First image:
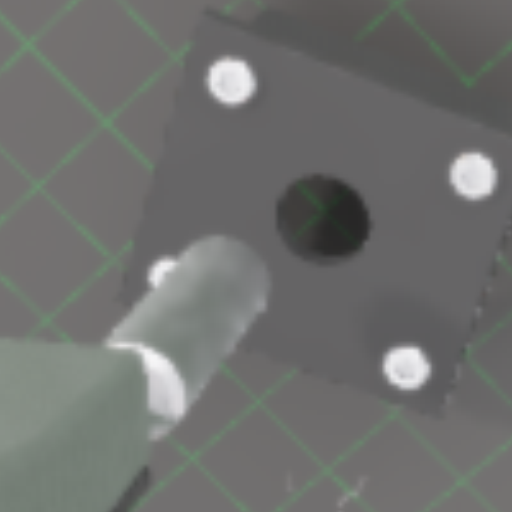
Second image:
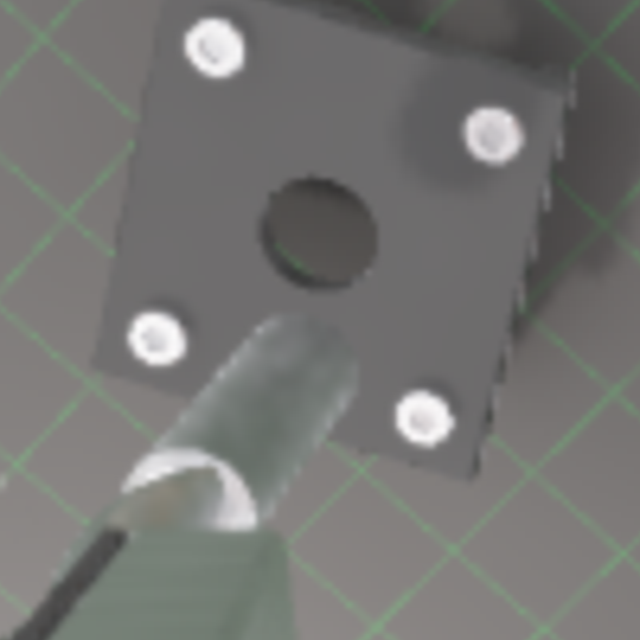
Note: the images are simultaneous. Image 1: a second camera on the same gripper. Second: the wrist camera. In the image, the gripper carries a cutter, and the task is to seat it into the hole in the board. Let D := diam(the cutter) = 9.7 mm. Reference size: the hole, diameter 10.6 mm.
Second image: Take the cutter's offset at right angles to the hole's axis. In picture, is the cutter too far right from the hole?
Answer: Yes
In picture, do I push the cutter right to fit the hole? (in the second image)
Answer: No
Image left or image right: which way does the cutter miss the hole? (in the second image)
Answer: Image right
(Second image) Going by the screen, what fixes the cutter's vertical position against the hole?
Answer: Bring it higher
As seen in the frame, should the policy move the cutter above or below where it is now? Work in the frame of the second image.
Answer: Above
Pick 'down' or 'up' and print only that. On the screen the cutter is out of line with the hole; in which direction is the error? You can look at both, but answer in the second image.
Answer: down
